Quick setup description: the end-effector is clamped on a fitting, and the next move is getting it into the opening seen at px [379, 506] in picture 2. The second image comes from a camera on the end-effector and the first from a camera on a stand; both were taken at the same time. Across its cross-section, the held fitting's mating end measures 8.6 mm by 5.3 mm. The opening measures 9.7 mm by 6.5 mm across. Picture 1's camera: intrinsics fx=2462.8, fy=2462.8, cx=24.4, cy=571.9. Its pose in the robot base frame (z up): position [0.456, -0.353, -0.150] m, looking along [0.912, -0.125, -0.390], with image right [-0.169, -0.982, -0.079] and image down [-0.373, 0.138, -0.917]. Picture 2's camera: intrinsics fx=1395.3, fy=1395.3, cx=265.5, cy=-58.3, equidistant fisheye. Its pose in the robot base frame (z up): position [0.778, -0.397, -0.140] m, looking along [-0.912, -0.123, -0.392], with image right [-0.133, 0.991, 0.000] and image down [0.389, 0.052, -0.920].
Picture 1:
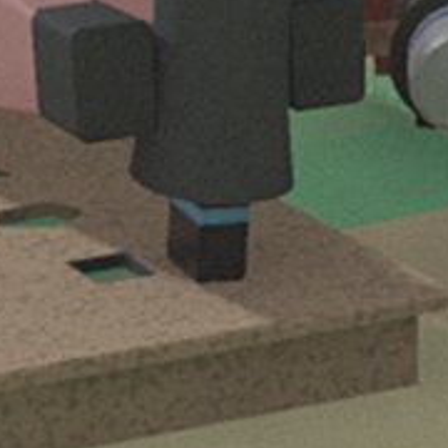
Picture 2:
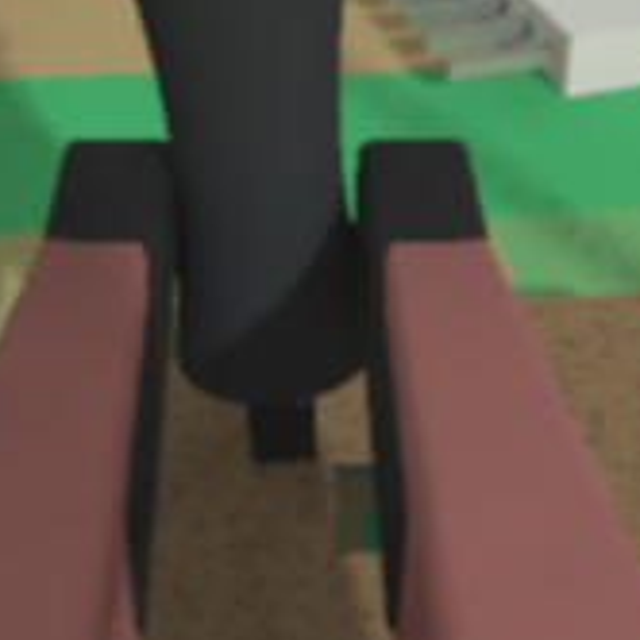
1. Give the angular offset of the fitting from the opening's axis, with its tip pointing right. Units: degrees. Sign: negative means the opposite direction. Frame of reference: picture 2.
5
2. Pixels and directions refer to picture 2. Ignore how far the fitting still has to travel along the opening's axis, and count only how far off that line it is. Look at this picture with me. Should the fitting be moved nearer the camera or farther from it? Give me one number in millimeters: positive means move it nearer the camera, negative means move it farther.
+7.6 mm
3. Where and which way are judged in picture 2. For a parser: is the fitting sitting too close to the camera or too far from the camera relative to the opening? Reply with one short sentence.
It is too far from the camera.
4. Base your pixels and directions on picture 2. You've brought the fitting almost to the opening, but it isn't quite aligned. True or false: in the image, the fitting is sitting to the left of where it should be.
True
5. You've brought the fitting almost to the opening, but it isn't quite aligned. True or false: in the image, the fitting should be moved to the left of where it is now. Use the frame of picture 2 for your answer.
False
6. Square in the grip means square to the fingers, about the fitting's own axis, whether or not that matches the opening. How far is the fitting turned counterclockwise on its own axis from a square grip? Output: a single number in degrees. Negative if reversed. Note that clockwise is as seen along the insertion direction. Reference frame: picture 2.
0
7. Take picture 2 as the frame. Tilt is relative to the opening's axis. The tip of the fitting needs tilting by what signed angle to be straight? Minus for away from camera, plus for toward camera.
-4°
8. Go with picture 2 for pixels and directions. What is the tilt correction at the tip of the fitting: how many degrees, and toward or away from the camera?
4° away from the camera
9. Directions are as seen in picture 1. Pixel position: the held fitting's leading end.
(205, 269)
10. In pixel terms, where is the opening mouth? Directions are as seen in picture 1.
(111, 267)
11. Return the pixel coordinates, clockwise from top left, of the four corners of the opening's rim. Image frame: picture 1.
(66, 261), (124, 251), (157, 274), (98, 284)
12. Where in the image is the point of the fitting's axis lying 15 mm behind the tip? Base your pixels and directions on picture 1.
(214, 124)
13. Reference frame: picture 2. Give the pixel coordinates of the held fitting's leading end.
(285, 431)
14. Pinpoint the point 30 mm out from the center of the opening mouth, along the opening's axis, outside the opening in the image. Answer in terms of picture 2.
(399, 191)
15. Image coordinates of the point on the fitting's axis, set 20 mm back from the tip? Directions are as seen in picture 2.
(264, 225)
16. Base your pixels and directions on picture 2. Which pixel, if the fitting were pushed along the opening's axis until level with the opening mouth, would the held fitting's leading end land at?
(285, 437)
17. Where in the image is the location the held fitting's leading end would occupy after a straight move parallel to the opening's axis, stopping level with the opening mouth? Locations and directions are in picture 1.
(205, 275)
